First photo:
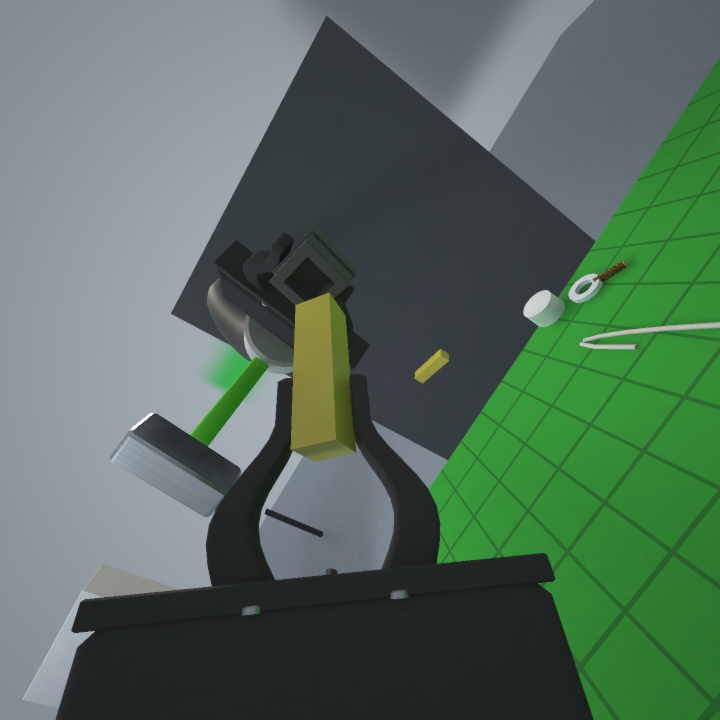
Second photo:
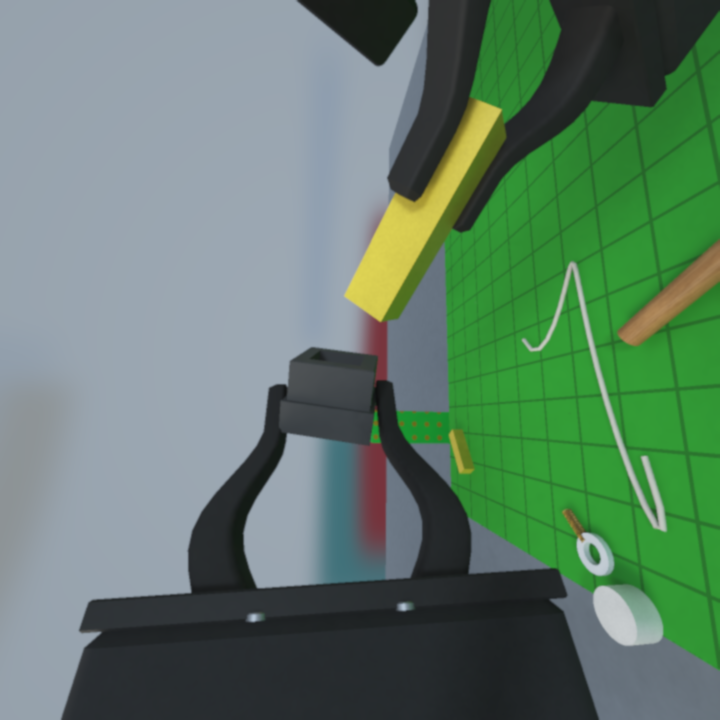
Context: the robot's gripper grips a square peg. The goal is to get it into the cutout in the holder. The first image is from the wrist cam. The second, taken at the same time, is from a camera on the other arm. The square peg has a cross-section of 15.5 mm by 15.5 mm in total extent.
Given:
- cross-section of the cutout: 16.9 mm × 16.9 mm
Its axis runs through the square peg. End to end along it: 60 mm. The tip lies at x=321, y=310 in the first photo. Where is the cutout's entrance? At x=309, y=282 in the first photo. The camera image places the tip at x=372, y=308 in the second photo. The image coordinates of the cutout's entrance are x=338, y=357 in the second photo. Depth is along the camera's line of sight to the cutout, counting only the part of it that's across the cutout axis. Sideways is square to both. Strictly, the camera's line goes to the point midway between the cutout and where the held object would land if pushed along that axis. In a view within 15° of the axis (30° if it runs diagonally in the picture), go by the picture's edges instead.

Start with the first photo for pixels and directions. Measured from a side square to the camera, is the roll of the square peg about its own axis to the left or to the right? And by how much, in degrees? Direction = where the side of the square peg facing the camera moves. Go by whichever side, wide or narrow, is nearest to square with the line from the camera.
27.0° left
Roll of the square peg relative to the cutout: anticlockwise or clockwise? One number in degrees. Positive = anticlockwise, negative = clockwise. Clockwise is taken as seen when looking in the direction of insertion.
-21.4
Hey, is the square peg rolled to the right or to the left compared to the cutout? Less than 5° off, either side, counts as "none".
right
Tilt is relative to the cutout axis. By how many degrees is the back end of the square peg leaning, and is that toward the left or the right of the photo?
16.8°, toward the right.
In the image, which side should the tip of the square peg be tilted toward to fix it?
Right
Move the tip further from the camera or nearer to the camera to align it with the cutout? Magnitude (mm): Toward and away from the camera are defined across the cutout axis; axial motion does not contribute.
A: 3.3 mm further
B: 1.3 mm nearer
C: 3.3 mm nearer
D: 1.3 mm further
B
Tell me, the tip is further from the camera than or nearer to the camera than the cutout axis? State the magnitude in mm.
1.3 mm further
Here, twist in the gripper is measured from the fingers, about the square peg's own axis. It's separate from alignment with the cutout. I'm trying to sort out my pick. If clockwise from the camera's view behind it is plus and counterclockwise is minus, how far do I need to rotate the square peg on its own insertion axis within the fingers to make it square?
24.1°
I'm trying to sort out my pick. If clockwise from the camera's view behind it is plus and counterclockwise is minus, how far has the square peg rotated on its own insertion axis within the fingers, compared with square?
-24.1°
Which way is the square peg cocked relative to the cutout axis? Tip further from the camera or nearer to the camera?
nearer
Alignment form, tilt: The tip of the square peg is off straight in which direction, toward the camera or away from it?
The tip is off straight by 18.3° toward the camera.
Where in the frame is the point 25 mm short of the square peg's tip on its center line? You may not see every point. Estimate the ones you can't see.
x=322, y=359
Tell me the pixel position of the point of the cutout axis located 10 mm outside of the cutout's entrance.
x=305, y=290
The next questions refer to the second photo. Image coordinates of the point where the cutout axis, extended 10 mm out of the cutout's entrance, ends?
x=341, y=329
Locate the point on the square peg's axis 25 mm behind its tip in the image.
x=410, y=238
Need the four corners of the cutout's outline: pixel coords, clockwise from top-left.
x=308, y=358, x=320, y=350, x=364, y=356, x=360, y=365
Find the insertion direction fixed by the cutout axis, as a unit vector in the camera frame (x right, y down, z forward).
[-0.11, 0.97, 0.21]
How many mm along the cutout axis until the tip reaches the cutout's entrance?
18.2 mm
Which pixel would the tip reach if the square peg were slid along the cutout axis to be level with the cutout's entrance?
x=365, y=359
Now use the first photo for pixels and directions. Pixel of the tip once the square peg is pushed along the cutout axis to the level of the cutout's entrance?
x=327, y=294
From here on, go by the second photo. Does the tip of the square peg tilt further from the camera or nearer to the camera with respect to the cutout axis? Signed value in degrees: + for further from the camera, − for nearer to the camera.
13.6
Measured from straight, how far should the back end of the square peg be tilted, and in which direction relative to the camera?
13.6°, away from the camera
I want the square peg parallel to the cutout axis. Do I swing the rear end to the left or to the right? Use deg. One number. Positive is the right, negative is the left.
-20.7
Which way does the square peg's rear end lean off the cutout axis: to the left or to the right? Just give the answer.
right
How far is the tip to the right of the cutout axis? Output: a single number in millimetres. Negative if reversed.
9.6
